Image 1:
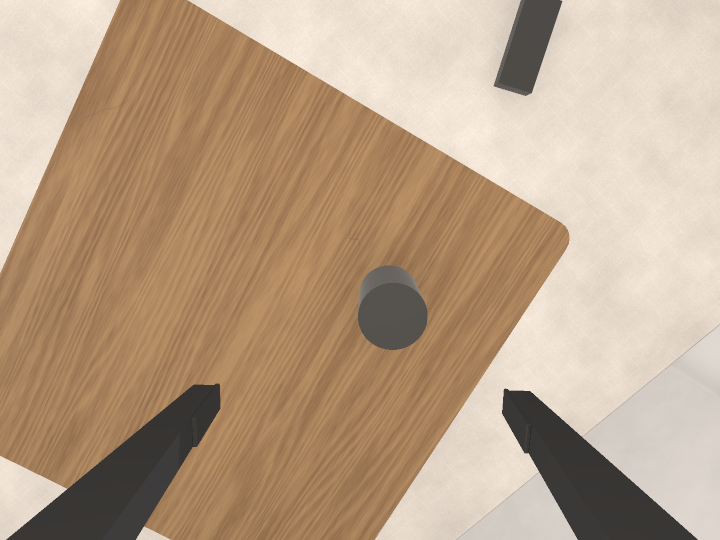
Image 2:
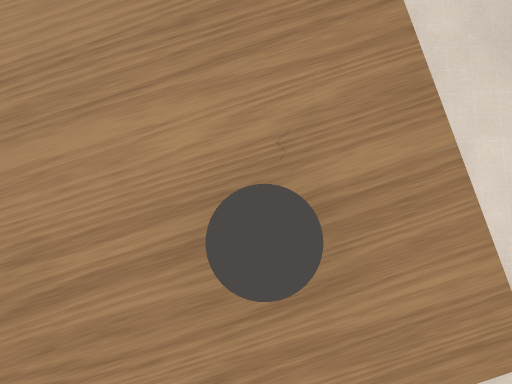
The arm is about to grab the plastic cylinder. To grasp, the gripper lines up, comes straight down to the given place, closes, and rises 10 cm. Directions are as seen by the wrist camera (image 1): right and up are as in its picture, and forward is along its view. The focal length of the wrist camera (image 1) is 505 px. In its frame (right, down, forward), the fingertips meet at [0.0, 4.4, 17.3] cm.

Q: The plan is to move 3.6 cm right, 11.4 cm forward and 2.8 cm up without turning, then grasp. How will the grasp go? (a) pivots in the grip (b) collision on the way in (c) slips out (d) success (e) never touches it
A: d

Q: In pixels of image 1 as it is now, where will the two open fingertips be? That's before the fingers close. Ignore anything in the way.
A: [338, 297] and [509, 300]

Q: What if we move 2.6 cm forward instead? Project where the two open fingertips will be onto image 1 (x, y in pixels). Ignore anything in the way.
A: [238, 379] and [483, 383]

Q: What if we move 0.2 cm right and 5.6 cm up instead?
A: [225, 232] and [507, 237]

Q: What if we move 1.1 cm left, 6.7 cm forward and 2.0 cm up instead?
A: [235, 317] and [439, 321]
